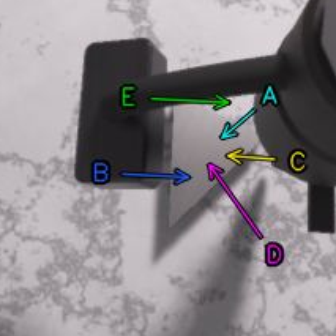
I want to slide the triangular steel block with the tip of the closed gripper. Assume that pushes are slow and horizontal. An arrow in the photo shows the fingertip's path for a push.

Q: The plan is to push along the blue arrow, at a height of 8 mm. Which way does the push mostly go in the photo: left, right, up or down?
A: right

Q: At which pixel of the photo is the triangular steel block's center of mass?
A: (201, 155)

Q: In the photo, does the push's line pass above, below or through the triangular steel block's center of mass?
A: Below it

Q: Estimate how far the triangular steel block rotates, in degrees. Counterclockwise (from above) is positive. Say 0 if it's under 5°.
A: 14
